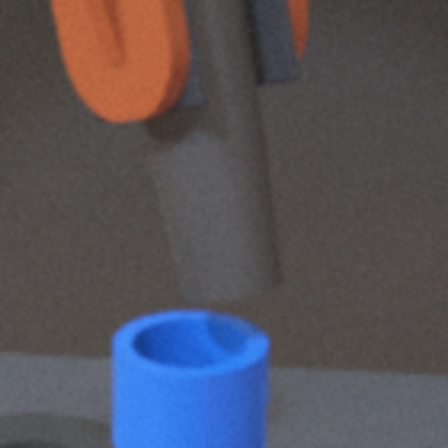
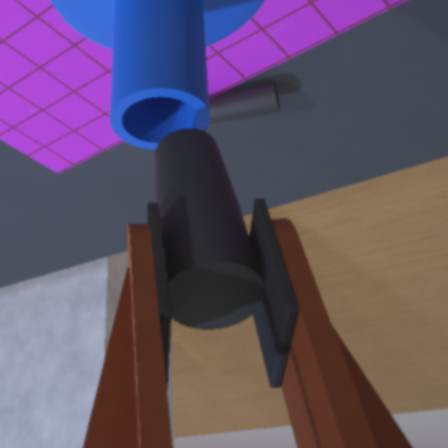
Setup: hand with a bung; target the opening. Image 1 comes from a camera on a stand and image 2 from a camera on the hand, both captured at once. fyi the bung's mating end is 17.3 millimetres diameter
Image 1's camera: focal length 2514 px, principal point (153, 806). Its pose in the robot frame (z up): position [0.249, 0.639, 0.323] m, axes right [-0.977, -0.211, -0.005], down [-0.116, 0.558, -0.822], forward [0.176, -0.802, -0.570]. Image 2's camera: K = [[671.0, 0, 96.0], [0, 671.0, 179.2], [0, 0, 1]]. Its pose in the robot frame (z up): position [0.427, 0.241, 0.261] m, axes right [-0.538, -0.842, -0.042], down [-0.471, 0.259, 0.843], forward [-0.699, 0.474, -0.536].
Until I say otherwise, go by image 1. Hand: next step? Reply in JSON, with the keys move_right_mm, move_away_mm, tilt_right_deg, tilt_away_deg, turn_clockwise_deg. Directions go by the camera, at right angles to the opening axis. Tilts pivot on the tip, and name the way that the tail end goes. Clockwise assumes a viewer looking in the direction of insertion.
{"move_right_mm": -6.5, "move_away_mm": -2.5, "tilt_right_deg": 11, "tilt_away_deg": -15, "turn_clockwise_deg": 0}
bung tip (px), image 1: (234, 291)
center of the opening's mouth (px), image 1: (190, 342)
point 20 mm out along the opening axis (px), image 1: (190, 214)
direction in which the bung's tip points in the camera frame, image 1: [0.20, 0.93, 0.32]
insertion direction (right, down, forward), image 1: [0.01, 0.82, 0.57]
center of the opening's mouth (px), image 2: (159, 120)
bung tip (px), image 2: (186, 154)
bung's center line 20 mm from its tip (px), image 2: (197, 212)
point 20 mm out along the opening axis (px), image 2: (160, 195)
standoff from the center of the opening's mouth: 7 mm
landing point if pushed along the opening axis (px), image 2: (185, 129)
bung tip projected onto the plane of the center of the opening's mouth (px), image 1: (233, 336)
